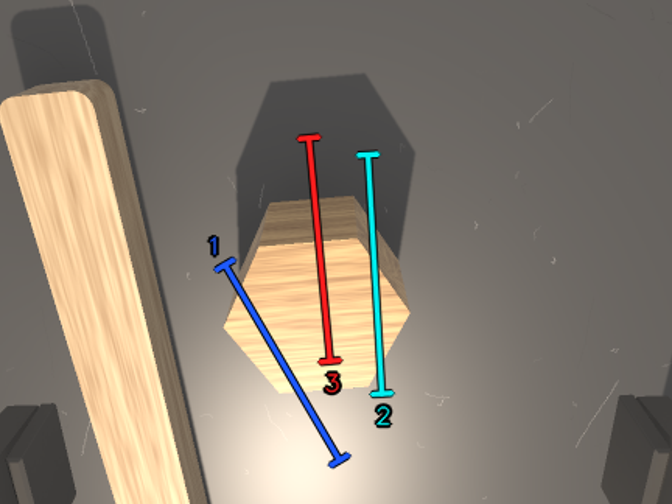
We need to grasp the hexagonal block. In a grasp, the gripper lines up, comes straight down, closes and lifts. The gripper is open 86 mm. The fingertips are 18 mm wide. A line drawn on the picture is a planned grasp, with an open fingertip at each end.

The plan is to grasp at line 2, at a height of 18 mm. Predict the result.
It's held firmly, and lifts cleanly.
